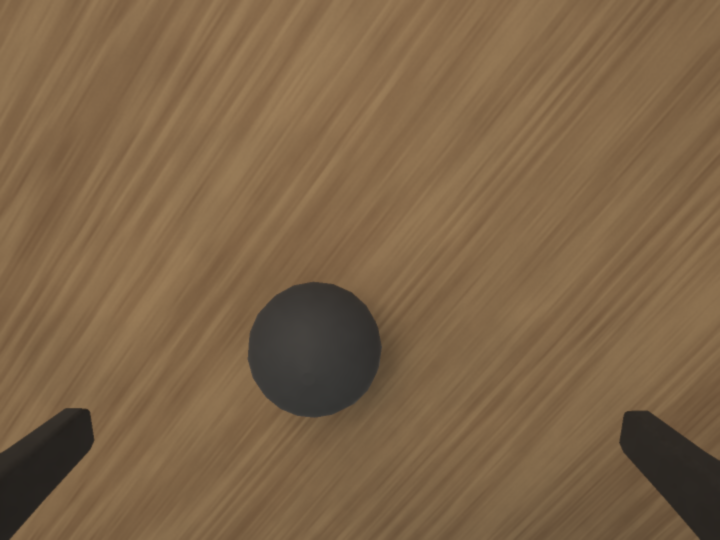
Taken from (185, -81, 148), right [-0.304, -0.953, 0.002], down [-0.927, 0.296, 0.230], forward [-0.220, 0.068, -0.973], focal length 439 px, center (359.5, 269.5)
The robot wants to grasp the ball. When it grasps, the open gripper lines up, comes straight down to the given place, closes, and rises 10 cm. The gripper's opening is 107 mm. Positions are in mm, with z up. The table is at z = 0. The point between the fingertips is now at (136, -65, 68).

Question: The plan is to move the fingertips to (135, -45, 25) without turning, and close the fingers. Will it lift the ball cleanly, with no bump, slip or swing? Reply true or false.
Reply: true
